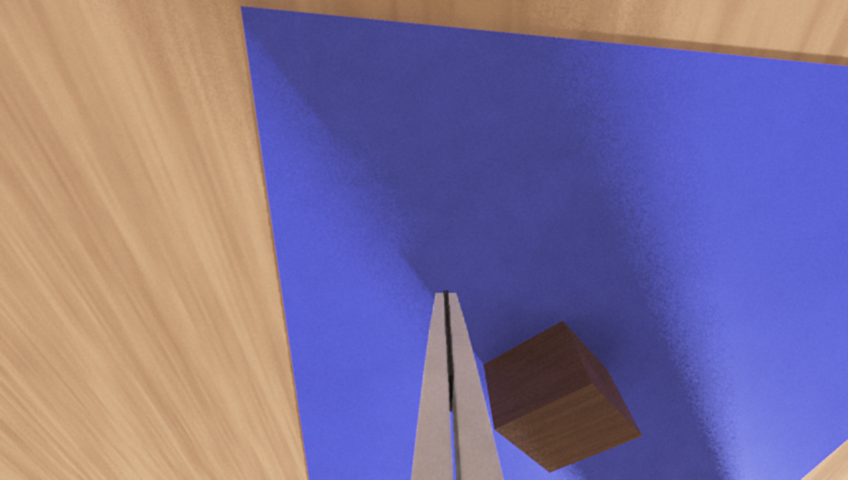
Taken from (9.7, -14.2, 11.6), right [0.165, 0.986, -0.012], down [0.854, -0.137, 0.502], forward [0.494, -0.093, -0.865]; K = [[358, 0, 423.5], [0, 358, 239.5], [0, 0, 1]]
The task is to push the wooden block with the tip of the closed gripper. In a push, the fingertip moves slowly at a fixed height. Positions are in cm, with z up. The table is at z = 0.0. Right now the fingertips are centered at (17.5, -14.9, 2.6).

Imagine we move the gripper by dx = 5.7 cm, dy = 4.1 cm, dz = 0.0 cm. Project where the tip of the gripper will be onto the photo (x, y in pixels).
(567, 405)

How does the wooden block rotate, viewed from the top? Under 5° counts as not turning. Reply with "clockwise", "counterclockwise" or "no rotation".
clockwise
